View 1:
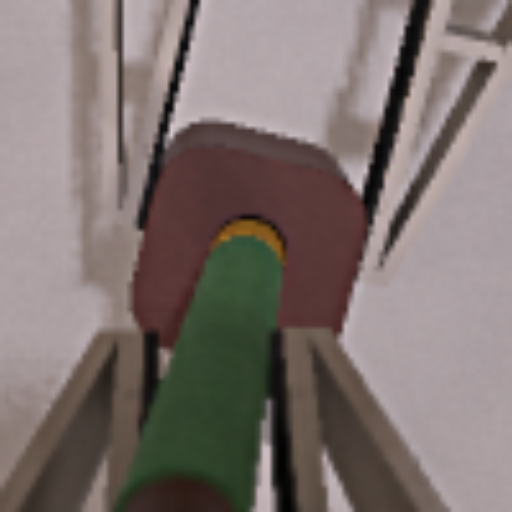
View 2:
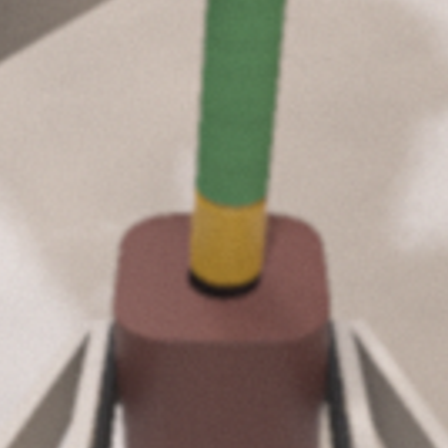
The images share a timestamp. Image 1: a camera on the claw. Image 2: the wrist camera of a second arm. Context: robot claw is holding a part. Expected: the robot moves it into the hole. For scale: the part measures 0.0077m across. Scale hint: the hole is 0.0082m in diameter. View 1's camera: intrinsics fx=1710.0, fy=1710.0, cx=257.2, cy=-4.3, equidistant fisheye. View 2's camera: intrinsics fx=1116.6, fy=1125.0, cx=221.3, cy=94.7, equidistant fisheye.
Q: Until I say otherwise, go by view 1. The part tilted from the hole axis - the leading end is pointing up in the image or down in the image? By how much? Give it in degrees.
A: 0°
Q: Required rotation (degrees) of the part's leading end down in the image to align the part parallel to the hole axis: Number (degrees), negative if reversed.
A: 0
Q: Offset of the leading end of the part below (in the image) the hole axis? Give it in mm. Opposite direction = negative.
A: 0.0
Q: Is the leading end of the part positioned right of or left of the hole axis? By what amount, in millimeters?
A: left, 0.1 mm
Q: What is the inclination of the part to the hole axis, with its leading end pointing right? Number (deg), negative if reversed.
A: 4
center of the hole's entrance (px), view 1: (248, 253)
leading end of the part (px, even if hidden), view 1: (247, 254)
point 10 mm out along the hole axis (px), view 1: (250, 270)
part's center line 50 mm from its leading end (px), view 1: (221, 364)
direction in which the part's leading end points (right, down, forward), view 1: [0.04, -0.02, 1.00]
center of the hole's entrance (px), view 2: (224, 277)
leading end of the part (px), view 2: (225, 269)
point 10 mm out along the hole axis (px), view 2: (224, 199)
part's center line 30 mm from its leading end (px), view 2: (245, 11)
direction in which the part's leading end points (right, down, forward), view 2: [-0.06, 0.89, 0.46]
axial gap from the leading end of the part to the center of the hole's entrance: 1.0 mm
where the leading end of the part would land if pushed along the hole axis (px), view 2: (225, 276)
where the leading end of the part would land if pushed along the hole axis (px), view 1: (247, 253)
